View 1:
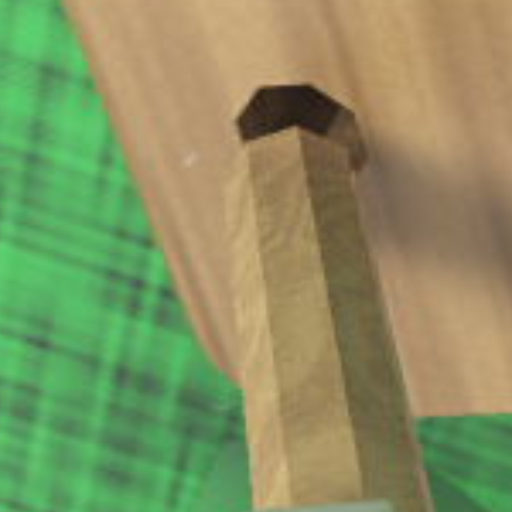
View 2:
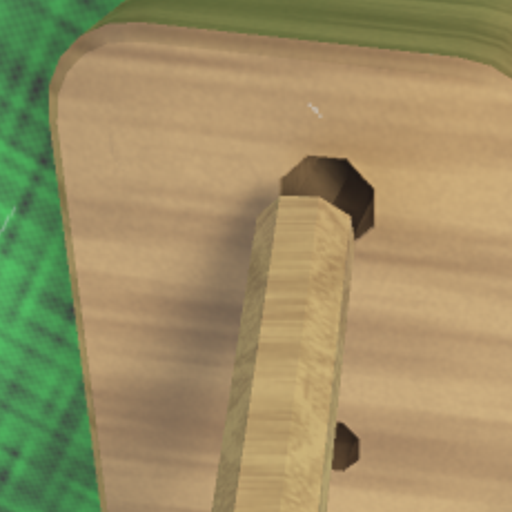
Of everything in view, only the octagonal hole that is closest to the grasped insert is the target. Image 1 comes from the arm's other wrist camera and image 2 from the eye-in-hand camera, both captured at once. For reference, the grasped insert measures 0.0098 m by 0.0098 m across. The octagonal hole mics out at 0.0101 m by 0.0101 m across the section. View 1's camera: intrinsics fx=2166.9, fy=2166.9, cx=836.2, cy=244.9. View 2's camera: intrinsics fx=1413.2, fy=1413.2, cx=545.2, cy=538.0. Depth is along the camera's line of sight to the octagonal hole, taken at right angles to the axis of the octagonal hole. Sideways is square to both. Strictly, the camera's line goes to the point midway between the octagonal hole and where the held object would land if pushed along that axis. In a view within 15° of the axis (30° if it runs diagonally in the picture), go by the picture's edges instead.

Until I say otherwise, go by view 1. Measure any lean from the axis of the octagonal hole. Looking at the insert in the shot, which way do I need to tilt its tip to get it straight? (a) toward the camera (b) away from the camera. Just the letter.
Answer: a

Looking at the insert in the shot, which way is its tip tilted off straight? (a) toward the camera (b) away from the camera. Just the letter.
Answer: b

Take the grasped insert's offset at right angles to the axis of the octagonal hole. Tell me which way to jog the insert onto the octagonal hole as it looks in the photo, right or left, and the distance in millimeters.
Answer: Left, 1.1 millimeters

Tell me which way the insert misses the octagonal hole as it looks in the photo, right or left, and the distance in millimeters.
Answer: Right, 1.1 millimeters

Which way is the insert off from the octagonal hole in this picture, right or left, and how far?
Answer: Right, 1.1 mm

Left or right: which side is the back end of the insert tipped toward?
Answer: Right

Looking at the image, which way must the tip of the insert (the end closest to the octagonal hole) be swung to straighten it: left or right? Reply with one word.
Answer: right
